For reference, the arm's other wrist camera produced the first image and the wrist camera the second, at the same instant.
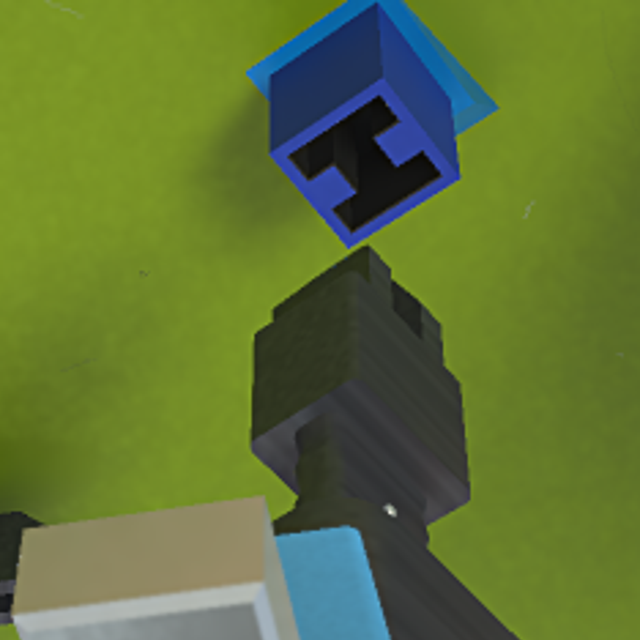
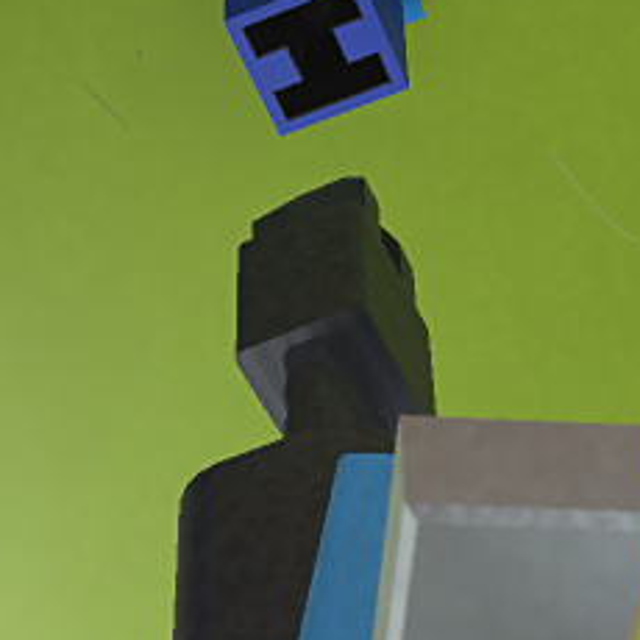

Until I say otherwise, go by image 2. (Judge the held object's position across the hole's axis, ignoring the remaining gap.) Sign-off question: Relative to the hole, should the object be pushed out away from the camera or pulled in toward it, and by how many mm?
In toward the camera, 2.5 mm
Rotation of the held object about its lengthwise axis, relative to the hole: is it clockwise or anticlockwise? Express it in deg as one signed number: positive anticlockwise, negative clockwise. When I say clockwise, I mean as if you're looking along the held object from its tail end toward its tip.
2
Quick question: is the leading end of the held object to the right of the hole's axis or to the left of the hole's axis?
right
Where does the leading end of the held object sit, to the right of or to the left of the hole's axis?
right
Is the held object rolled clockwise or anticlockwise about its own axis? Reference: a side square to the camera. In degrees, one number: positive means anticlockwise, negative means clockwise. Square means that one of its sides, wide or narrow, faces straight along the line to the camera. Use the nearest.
23
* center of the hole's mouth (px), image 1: [365, 166]
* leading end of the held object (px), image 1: [355, 275]
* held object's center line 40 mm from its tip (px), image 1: [364, 545]
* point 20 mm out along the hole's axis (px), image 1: [371, 269]
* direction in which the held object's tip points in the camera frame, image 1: [0.02, -0.72, 0.70]
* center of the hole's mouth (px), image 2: [317, 55]
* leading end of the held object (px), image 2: [331, 204]
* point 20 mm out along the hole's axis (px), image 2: [318, 160]
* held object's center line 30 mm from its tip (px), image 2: [339, 399]
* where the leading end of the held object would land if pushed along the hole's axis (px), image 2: [329, 76]
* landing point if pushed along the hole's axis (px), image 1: [349, 149]
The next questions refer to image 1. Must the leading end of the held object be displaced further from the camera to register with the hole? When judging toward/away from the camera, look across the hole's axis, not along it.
yes
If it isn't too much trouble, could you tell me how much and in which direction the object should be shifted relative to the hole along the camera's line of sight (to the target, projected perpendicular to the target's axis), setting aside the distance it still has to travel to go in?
2.2 mm away from the camera
